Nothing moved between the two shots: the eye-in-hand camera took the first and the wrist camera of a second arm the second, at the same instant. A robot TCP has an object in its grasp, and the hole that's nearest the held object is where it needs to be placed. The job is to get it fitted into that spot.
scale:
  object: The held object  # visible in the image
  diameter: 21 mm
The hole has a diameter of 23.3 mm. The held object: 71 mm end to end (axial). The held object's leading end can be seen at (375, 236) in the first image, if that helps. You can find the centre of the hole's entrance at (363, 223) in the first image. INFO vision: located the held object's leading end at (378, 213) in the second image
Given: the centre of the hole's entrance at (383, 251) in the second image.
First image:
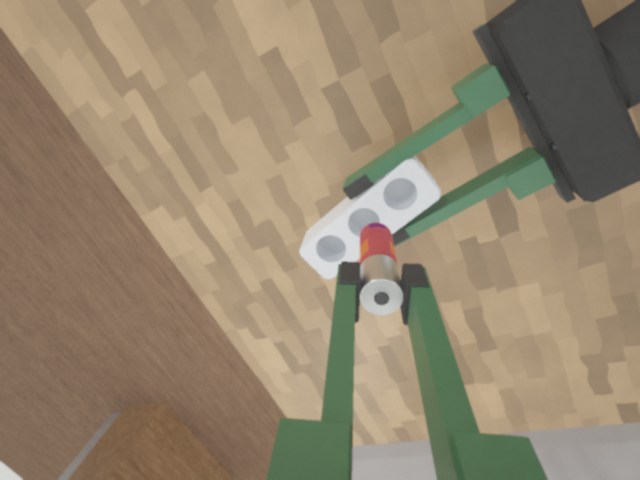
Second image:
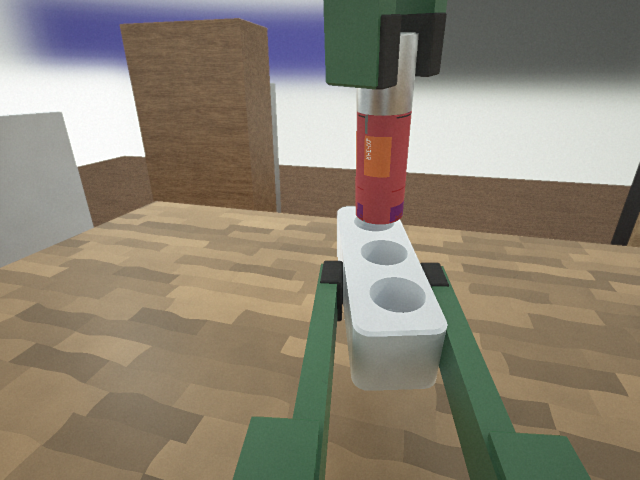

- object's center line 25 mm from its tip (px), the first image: (377, 254)
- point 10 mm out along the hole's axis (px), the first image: (363, 228)
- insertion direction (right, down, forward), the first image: [0.12, -0.43, 0.90]
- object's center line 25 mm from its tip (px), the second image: (381, 159)
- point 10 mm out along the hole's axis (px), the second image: (385, 234)
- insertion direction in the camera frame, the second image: [0.03, 0.86, 0.51]
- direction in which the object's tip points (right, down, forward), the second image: [0.04, 0.85, 0.52]
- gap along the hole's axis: 24 mm
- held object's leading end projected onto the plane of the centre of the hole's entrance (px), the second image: (375, 259)
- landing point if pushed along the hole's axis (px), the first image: (375, 222)
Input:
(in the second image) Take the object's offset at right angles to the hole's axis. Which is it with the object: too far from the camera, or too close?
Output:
Too close to the camera, 7 mm.
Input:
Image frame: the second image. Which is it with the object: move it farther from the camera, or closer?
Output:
Move it farther from the camera, 7 mm.
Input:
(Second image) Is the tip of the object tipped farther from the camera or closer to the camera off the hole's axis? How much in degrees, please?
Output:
1° farther
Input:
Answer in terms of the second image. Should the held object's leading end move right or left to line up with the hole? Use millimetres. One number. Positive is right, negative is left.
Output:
+4
